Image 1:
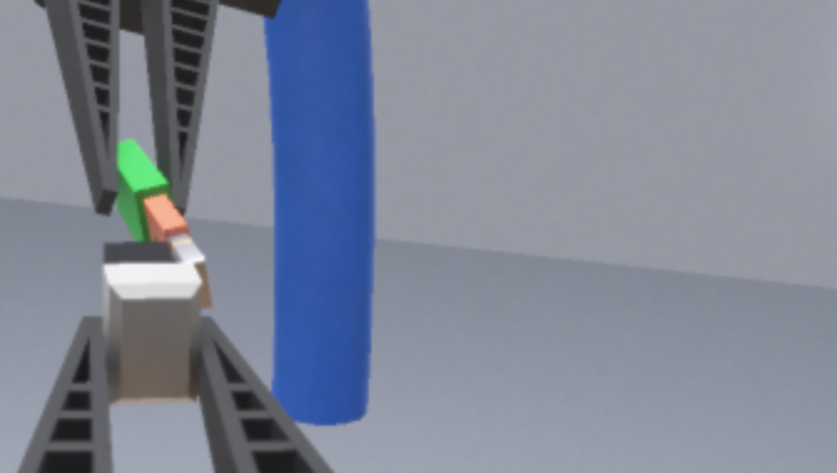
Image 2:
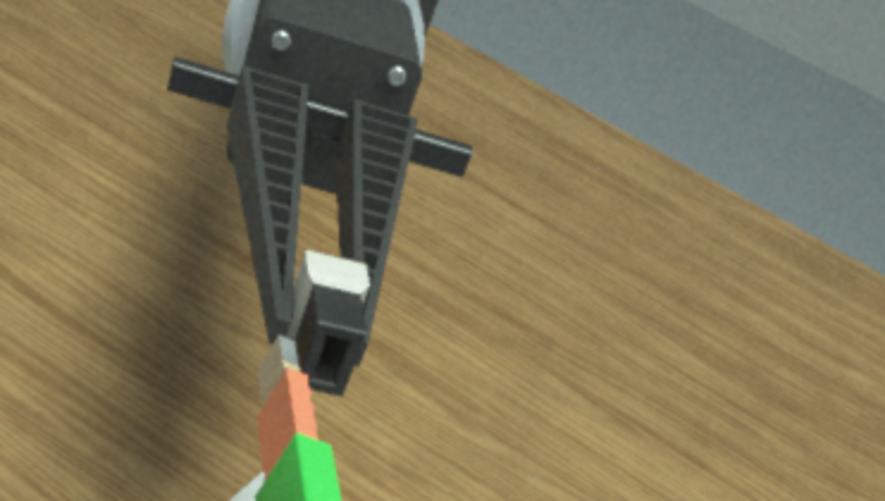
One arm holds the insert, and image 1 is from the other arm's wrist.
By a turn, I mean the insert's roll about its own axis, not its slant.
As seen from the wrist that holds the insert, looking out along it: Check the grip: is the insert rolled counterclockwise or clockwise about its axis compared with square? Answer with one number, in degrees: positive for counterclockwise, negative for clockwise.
-27
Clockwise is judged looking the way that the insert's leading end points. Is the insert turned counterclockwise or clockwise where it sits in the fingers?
clockwise
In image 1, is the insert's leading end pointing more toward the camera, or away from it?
toward
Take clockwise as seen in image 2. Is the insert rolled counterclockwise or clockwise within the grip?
clockwise
